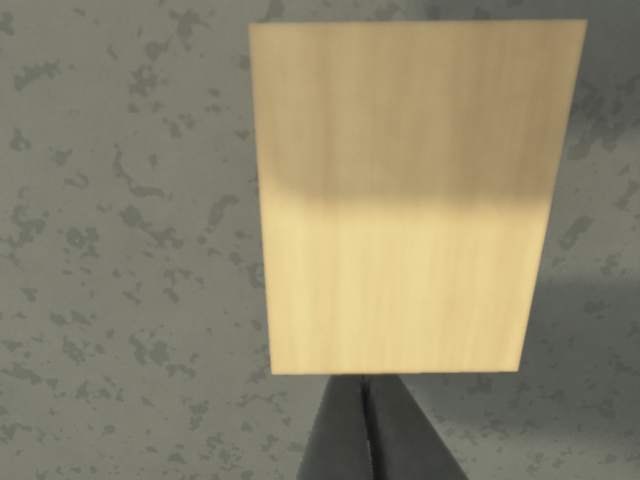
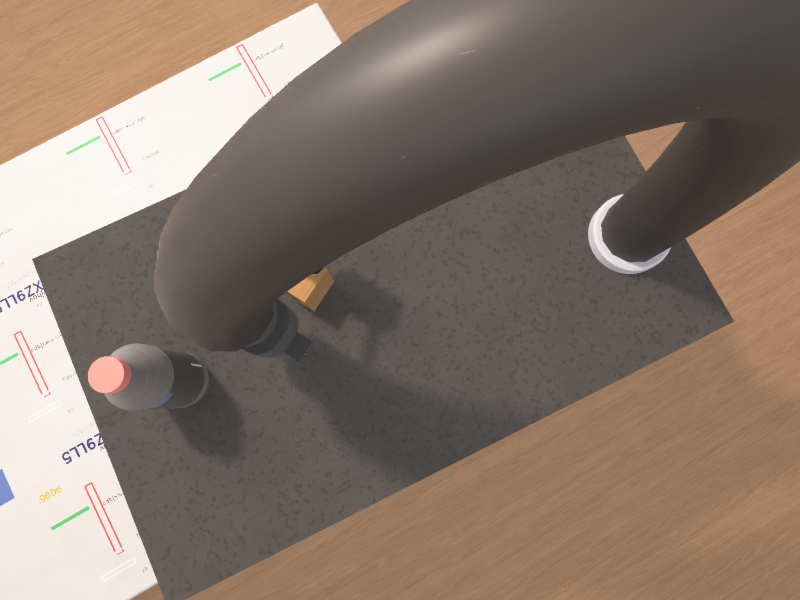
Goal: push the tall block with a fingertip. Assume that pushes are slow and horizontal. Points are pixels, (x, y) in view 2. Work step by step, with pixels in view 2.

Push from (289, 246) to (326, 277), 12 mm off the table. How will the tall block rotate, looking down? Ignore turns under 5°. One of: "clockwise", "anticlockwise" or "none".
Center of mass: (307, 283)
Looking along the push, its line passes 19 mm left of the center of mass.
Pushing on the left turns it clockwise.
Answer: clockwise
